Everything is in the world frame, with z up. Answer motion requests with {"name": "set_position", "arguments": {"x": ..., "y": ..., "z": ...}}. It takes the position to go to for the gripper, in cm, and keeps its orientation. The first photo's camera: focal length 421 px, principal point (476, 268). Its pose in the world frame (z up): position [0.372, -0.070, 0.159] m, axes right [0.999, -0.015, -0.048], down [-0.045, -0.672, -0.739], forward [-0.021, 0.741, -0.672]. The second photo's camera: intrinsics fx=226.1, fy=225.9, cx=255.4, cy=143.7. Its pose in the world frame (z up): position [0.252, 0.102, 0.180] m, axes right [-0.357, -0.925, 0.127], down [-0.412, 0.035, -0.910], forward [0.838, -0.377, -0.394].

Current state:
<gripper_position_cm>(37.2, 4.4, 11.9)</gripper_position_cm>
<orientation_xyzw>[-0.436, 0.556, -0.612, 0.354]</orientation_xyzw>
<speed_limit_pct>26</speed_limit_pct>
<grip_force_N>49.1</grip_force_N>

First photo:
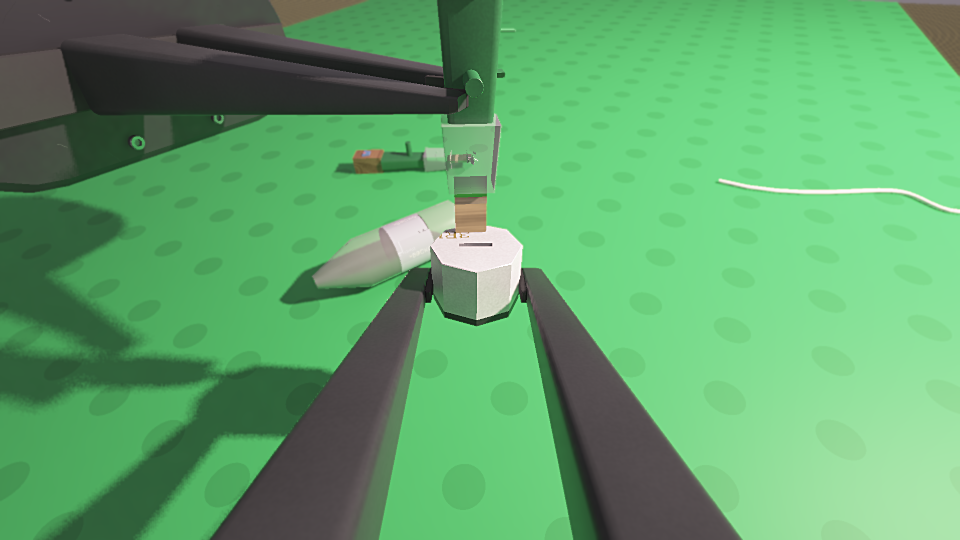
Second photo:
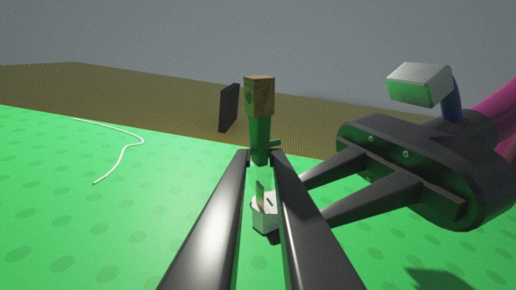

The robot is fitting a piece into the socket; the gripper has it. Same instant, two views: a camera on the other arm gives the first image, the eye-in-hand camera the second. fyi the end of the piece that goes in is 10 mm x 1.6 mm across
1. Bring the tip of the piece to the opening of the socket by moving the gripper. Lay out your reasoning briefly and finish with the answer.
Now at (37.2, 4.4, 11.9)
Move by (0.2, -0.8, 0.1)
x: 37.2 + 0.2 = 37.4
y: 4.4 - 0.8 = 3.6
z: 11.9 + 0.1 = 12.0
Answer: {"name": "set_position", "arguments": {"x": 37.4, "y": 3.6, "z": 12.0}}
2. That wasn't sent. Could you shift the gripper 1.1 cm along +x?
{"name": "set_position", "arguments": {"x": 38.3, "y": 4.4, "z": 11.9}}
